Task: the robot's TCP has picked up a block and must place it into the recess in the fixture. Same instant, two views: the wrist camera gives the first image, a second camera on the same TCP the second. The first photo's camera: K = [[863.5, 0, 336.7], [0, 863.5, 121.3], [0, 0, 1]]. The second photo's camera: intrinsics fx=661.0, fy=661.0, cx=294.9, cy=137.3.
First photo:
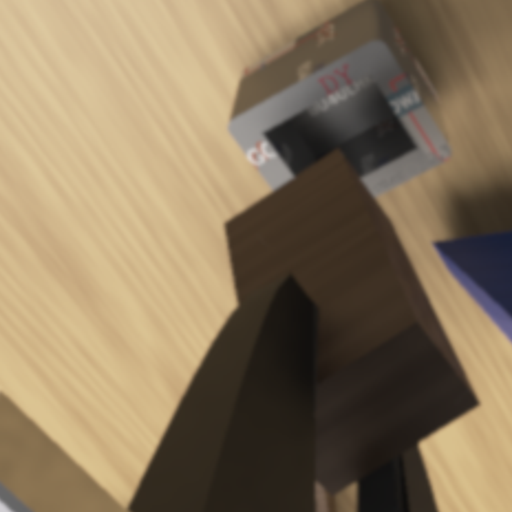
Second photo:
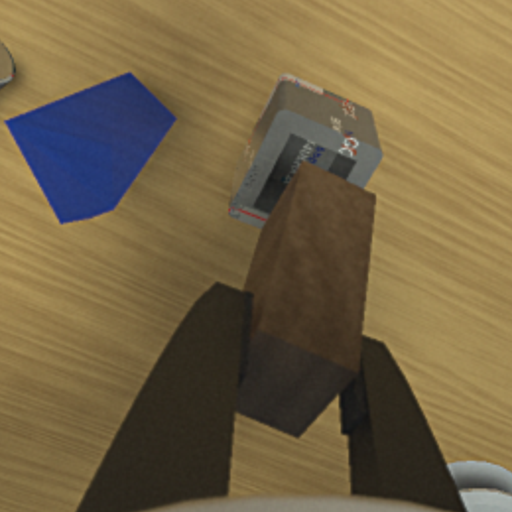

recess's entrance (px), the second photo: (303, 184)
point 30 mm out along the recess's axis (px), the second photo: (305, 256)
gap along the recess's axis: 22.0 mm
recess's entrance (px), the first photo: (340, 140)
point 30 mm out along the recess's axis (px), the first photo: (341, 229)
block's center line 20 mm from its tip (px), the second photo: (302, 278)
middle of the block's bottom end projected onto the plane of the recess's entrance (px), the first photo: (312, 157)
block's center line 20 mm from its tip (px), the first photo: (332, 292)
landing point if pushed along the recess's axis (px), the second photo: (314, 163)
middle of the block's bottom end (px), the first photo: (308, 221)

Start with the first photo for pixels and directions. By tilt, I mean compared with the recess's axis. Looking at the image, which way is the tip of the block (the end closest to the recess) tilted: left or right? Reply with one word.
left

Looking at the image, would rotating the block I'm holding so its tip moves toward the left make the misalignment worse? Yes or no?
Yes
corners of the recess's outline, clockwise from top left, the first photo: (261, 133), (369, 73), (418, 148), (313, 203)

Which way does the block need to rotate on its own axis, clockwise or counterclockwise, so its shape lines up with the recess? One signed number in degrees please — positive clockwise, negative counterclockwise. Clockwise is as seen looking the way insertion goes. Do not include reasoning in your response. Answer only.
0

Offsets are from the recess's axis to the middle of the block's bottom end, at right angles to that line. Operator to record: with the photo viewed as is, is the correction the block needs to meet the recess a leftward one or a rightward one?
Rightward

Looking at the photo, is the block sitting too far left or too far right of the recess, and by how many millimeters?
Too far left, 5.4 mm
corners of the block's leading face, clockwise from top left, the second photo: (303, 159), (376, 194), (329, 260), (261, 229)

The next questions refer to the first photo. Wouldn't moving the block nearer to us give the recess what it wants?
Yes

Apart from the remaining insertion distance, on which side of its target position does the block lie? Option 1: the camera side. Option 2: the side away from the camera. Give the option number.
2
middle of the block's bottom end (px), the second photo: (316, 212)
